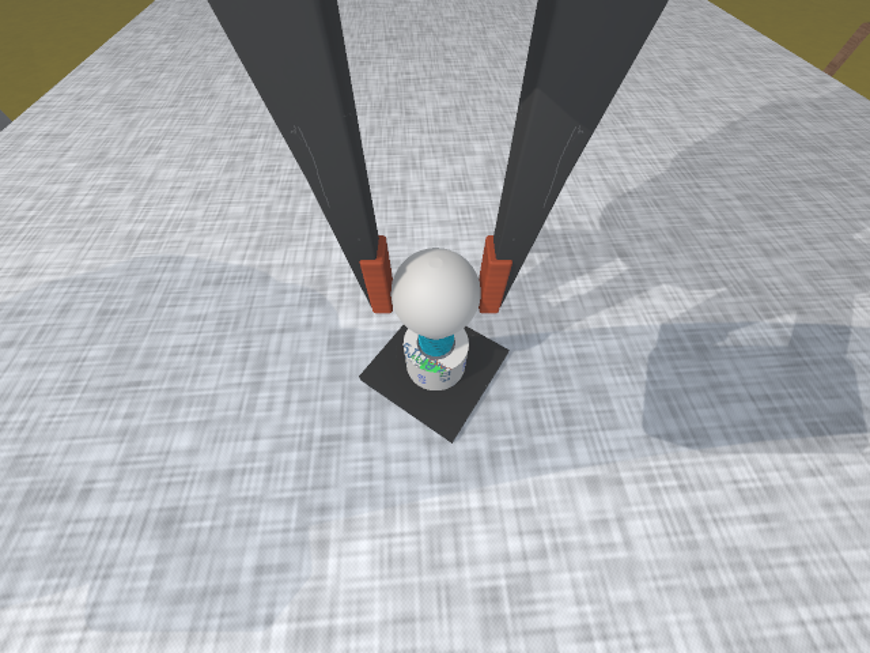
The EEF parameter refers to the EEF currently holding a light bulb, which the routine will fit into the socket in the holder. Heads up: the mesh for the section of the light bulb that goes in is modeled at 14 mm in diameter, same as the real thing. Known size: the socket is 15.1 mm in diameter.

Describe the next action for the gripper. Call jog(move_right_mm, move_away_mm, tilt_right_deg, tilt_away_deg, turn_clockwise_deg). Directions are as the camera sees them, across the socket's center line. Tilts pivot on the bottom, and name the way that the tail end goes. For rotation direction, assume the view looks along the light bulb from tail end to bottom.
jog(0.0, -0.2, 0, 0, 0)
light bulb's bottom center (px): (436, 341)
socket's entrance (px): (436, 342)
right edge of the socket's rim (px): (455, 342)
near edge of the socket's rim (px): (435, 359)
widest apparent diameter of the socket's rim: 38 px
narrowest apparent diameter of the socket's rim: 33 px
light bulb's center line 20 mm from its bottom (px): (435, 312)
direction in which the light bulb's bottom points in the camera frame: [0.01, 0.55, 0.84]
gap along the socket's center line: 0 mm
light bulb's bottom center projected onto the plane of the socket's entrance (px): (436, 341)
